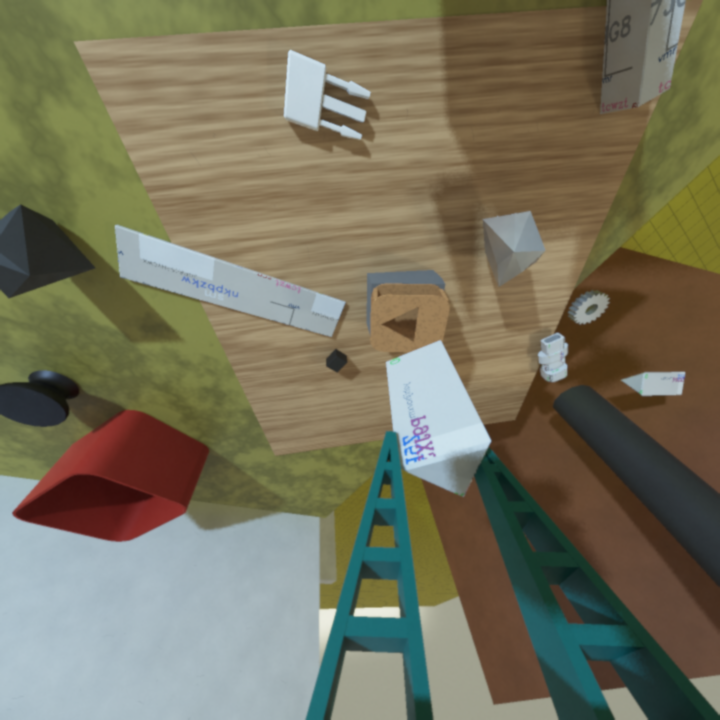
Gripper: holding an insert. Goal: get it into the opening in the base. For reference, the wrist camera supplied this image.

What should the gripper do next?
Tilt the insert's tail end 2° left and 4° away from the camera, pivoting on its tip. Twist it 3° counterclockwise, as seen from its tail end. Move the insert 3.8 mm left and 13.3 mm away from the camera. Then push it straight in.

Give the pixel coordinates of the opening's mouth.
(404, 324)

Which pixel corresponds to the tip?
(418, 362)

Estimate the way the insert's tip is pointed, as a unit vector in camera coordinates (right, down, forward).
[0.03, -0.54, 0.84]

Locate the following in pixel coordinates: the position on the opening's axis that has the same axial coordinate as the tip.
(414, 380)

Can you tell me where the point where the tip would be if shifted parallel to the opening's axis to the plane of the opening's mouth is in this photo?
(406, 309)
